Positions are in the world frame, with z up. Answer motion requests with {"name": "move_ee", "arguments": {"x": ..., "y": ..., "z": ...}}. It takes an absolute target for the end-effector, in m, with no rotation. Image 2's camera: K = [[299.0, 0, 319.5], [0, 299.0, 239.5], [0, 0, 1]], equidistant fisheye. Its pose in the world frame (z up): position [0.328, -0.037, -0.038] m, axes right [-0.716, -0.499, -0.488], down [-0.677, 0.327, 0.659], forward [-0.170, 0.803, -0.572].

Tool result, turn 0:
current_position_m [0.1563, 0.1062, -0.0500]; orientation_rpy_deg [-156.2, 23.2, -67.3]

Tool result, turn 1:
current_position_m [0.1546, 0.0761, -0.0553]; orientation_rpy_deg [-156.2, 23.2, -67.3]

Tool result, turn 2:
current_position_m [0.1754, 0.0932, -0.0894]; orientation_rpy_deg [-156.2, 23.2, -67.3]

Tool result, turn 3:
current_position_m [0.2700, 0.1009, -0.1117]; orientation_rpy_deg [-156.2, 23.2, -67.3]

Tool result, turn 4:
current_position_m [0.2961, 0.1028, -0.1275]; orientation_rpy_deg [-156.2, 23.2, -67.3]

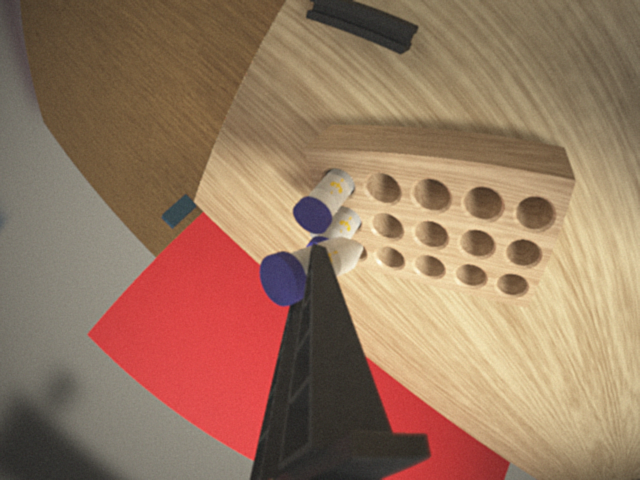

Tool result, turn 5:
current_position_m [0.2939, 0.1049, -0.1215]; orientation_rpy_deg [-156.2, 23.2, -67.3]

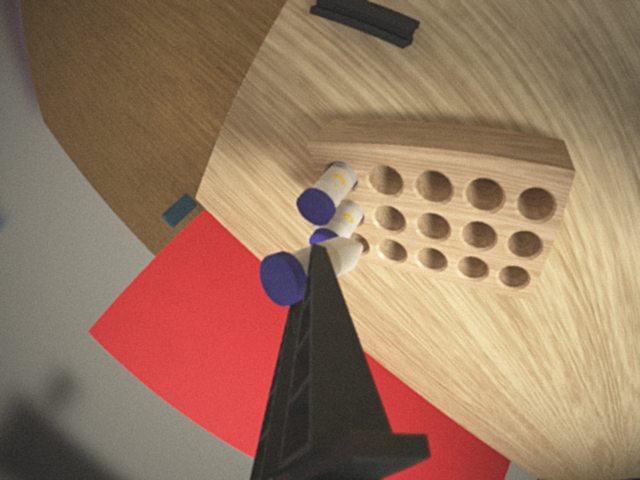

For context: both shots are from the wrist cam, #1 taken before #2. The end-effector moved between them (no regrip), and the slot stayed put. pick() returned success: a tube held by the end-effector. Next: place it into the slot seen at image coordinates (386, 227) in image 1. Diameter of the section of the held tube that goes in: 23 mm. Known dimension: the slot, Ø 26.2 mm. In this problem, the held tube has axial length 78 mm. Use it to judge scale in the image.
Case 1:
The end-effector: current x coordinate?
0.2939 m
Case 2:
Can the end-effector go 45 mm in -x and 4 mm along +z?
{"name": "move_ee", "arguments": {"x": 0.2489, "y": 0.1049, "z": -0.1175}}
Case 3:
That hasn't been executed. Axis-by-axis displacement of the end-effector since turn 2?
[0.1185, 0.0117, -0.0321]
